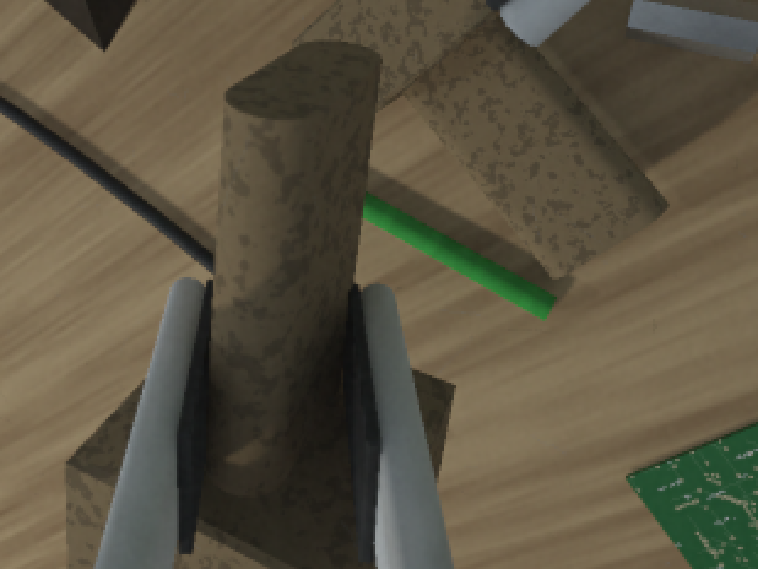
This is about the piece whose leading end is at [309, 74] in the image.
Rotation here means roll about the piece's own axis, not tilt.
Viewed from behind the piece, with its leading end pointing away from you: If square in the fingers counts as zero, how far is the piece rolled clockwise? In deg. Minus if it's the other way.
-25
